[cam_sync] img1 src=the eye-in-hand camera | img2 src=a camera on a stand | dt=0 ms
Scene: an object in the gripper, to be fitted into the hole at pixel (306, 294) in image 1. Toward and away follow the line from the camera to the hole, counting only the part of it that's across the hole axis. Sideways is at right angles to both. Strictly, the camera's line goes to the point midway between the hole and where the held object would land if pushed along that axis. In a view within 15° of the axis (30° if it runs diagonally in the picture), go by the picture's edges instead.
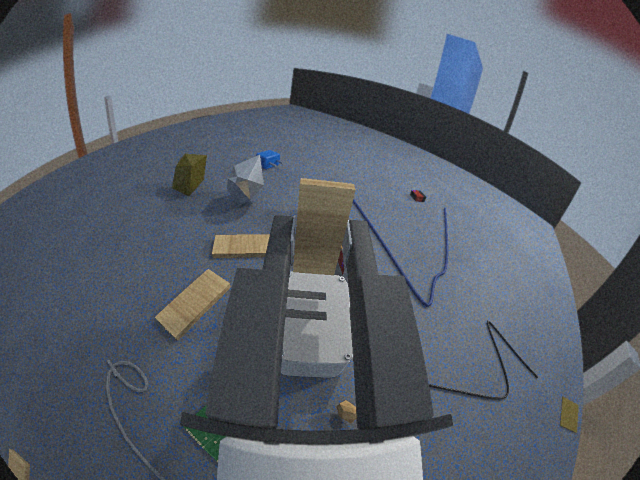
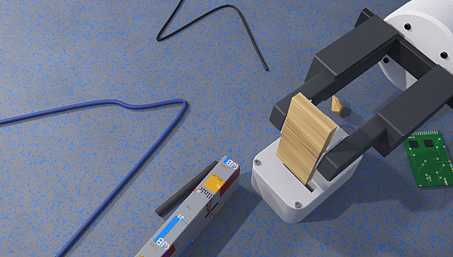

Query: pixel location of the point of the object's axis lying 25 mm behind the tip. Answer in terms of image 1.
(317, 248)
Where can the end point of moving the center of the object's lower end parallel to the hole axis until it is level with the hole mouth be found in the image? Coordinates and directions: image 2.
(289, 178)
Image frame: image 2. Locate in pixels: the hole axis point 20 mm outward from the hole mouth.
(304, 164)
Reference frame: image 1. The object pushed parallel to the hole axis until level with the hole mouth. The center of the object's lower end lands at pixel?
(310, 286)
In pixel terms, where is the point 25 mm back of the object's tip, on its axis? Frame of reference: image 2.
(299, 152)
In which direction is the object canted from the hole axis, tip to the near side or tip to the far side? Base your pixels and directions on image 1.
Far side
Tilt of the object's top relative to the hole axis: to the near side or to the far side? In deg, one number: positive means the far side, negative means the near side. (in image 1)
-2
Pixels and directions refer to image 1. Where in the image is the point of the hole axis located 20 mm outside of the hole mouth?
(309, 279)
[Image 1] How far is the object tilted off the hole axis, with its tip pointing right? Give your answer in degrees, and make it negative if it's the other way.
1
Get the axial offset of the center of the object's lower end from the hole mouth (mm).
20.8
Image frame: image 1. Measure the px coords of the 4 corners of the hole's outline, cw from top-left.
(287, 289), (325, 292), (326, 300), (286, 296)
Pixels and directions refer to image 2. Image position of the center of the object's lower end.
(293, 167)
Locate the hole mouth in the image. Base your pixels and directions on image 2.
(300, 175)
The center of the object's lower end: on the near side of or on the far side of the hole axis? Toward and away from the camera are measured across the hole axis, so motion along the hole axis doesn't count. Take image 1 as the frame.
Far side
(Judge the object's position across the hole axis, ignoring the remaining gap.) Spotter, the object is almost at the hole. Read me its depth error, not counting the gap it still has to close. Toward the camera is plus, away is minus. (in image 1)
-9.1 mm
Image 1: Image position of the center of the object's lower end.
(313, 270)
